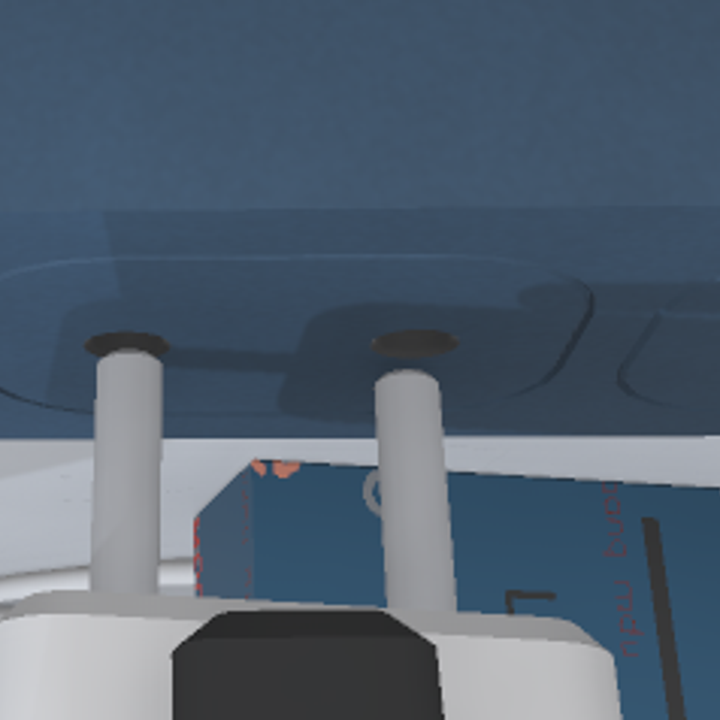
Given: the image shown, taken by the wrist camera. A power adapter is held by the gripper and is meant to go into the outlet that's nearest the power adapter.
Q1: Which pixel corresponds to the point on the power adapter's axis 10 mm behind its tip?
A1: [272, 515]
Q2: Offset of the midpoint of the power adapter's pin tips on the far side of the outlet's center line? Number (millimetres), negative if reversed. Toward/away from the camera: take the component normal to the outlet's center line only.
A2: +3.4
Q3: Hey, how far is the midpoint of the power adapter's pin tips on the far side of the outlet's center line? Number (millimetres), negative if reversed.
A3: +3.4
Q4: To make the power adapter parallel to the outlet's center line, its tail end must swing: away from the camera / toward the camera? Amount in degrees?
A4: 5.0 degrees away
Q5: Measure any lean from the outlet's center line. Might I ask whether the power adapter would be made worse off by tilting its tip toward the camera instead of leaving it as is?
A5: No
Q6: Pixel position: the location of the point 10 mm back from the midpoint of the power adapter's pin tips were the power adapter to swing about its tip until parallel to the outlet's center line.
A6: [273, 519]
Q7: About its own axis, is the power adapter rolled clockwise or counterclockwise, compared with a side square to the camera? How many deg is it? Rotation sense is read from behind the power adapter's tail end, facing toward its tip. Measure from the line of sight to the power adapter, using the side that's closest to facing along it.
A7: 11.6 degrees clockwise
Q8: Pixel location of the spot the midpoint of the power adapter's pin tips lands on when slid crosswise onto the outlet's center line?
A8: [270, 353]
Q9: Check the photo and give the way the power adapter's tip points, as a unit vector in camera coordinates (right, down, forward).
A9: [0.02, -0.83, 0.56]
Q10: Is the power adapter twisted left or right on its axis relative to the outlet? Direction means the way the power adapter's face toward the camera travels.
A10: right
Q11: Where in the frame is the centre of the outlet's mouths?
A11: [270, 345]
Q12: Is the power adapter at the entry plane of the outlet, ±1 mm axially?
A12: yes
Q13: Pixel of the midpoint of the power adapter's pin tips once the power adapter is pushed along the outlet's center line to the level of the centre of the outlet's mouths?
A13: [268, 361]
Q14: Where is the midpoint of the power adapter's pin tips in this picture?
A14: [269, 369]
